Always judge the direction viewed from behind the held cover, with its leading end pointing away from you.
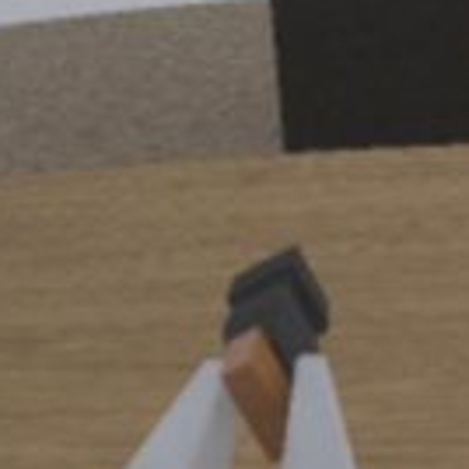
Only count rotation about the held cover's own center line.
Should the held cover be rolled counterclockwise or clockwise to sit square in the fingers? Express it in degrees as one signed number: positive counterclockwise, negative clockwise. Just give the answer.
-24
